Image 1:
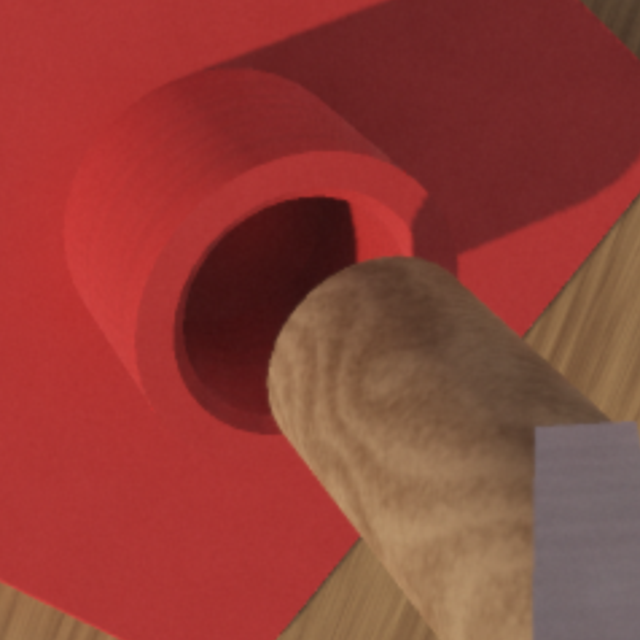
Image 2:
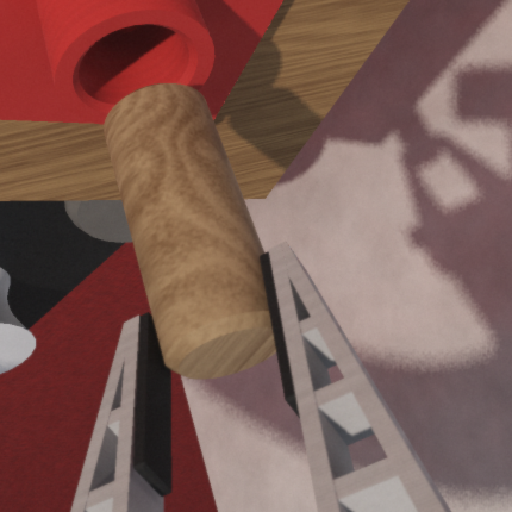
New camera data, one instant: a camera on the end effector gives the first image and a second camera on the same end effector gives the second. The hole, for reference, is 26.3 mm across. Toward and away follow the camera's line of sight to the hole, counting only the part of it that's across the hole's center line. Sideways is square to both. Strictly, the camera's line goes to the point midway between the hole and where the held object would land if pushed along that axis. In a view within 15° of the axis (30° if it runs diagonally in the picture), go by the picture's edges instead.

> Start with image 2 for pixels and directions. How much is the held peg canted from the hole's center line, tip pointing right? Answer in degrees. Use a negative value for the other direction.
0
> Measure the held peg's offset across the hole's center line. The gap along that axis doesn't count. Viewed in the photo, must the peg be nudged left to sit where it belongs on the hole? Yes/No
Yes
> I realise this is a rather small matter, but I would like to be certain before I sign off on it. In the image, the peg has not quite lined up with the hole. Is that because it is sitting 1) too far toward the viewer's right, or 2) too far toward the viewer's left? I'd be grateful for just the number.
1
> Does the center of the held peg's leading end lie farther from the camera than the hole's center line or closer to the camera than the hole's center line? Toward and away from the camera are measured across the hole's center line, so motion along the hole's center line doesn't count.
farther
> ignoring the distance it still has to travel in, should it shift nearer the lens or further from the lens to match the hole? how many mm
nearer the lens, 2.4 mm
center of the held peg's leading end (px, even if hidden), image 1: (368, 353)
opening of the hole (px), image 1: (304, 314)
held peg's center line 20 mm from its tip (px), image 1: (454, 447)
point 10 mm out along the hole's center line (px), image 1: (340, 355)
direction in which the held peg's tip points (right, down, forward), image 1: [-0.47, -0.36, 0.81]
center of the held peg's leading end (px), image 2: (153, 113)
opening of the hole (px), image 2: (136, 71)
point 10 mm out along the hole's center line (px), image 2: (146, 103)
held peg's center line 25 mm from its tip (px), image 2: (183, 205)
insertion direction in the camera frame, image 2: [-0.25, -0.74, 0.62]
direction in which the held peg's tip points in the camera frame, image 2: [-0.25, -0.74, 0.62]
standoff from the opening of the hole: 11.3 mm
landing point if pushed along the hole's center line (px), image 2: (142, 77)
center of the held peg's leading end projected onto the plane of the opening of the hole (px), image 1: (326, 306)
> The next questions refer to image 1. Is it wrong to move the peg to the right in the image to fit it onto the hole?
Yes
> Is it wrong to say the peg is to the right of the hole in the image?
No
